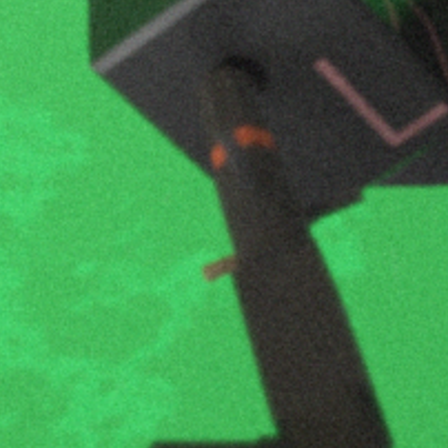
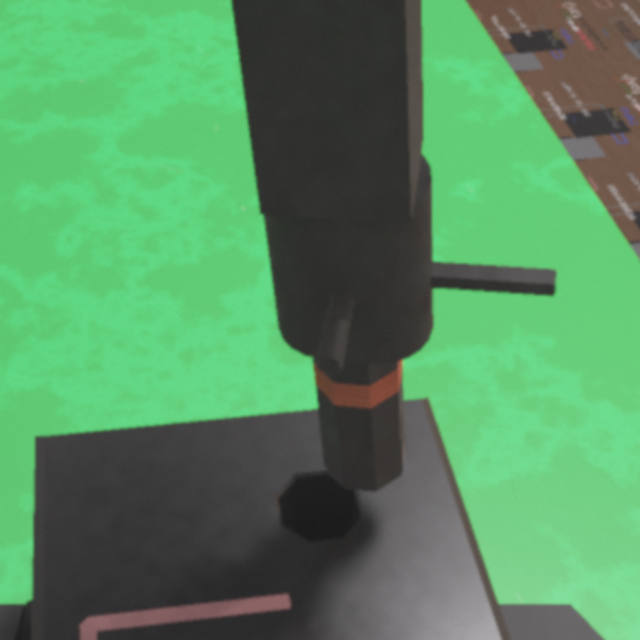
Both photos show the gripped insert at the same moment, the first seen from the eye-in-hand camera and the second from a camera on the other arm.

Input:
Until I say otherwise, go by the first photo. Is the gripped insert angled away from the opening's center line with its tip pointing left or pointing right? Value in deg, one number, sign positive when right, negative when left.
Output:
-6
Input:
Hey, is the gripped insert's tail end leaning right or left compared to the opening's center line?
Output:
right
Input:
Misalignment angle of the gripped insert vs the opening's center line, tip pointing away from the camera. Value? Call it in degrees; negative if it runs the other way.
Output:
-4
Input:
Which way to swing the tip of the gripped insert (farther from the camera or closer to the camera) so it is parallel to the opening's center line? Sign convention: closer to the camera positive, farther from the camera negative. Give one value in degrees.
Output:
-4
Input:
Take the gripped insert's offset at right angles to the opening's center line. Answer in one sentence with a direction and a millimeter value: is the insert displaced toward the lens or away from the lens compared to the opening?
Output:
It is displaced 2.5 mm toward the lens.
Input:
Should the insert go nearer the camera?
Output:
No
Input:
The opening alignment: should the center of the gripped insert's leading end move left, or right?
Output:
right
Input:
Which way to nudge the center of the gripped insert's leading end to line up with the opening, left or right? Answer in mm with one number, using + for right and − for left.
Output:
+1.4
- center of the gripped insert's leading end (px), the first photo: [224, 90]
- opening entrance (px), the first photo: [238, 82]
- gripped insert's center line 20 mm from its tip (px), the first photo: [274, 245]
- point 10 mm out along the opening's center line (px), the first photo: [249, 148]
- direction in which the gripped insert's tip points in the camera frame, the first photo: [-0.26, -0.55, 0.79]
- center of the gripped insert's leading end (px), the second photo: [365, 459]
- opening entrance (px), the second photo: [319, 505]
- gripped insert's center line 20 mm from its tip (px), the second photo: [349, 237]
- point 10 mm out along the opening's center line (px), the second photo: [324, 402]
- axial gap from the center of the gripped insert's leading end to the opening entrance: 4.3 mm
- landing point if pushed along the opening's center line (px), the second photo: [361, 501]
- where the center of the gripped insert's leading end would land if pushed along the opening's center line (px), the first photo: [220, 63]
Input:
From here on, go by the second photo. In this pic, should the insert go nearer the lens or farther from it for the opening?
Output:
Nearer
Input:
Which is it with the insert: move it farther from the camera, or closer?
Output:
Move it closer to the camera, 0.6 mm.
